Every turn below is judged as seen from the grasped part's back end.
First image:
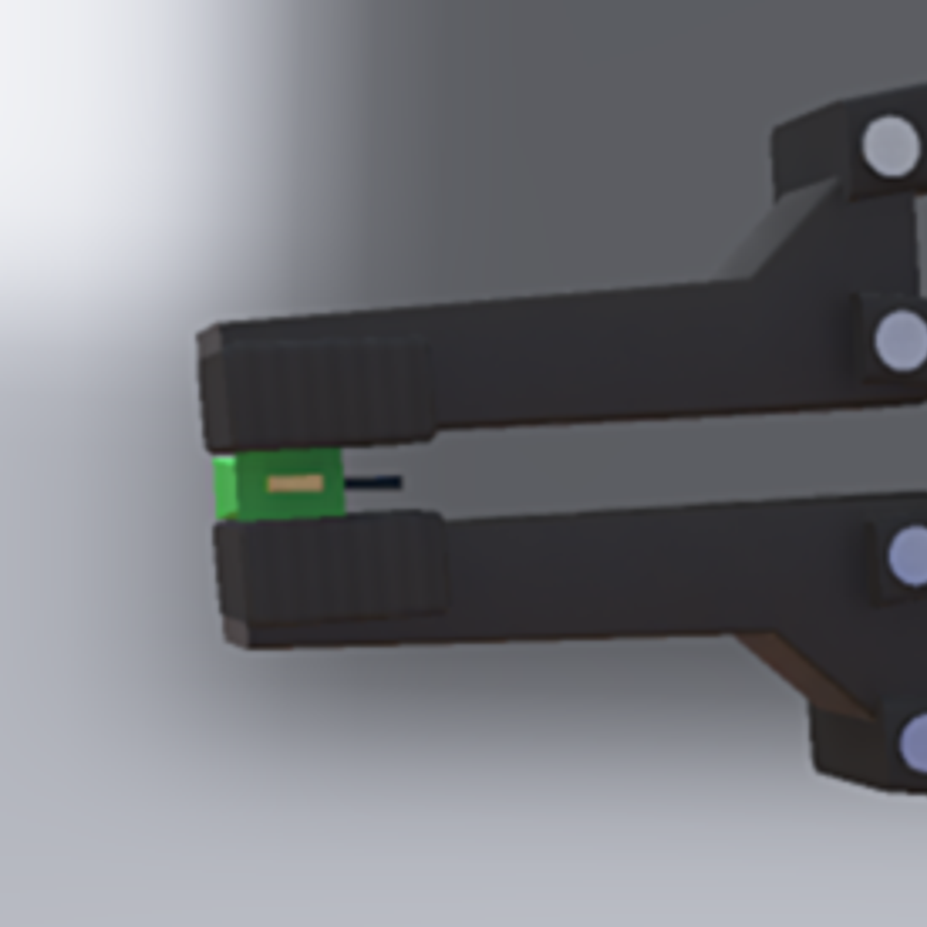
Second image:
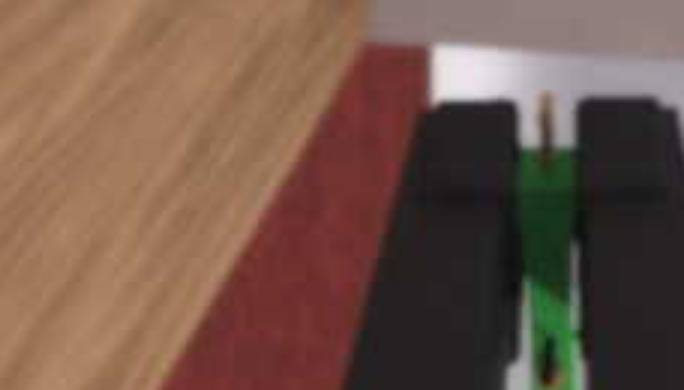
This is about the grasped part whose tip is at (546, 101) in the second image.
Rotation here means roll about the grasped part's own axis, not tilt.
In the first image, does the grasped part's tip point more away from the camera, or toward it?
toward
